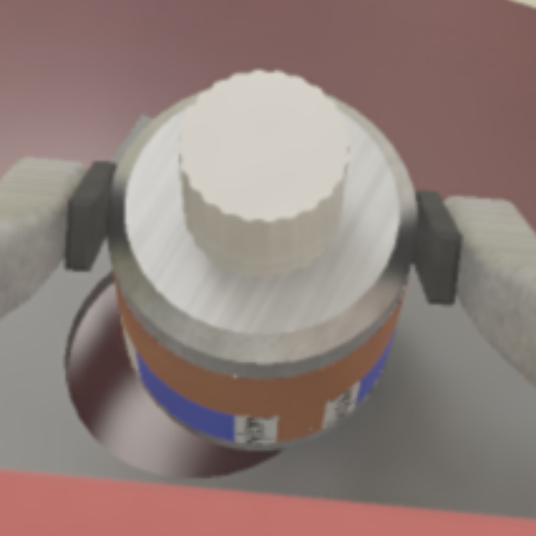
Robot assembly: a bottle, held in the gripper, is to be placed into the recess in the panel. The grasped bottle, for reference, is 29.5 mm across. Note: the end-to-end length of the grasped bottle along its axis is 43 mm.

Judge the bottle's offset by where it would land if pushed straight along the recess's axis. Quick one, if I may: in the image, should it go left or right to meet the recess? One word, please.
left
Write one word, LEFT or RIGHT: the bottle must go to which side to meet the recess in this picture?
LEFT
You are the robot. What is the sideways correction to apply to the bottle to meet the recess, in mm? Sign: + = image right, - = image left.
-6.8 mm
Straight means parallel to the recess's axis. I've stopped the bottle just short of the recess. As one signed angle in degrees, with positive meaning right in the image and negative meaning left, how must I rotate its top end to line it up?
-3°
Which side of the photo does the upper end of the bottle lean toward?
The right.
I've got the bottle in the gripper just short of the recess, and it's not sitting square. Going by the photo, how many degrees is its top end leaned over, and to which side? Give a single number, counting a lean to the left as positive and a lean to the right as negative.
-3°
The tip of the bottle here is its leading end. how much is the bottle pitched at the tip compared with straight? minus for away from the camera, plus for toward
-10°
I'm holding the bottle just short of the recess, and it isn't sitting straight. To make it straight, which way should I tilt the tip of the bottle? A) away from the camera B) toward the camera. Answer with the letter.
B
